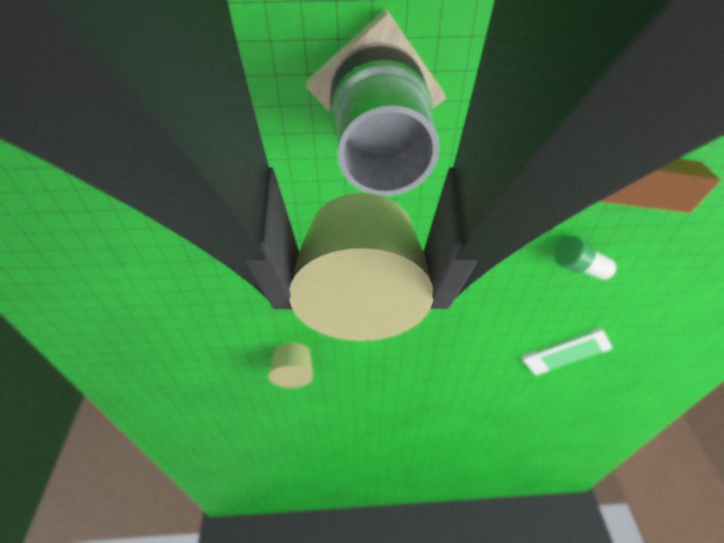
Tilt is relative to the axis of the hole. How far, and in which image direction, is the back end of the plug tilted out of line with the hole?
3° to the left

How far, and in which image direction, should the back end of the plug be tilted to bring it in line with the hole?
3° to the right

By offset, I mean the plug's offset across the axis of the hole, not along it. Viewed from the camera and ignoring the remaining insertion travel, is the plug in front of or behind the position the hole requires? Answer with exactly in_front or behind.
in_front

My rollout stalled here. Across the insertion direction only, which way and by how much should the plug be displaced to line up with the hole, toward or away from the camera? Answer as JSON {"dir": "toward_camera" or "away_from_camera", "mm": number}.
{"dir": "away_from_camera", "mm": 9.4}

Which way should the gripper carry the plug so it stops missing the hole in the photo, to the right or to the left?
It should carry it to the right.
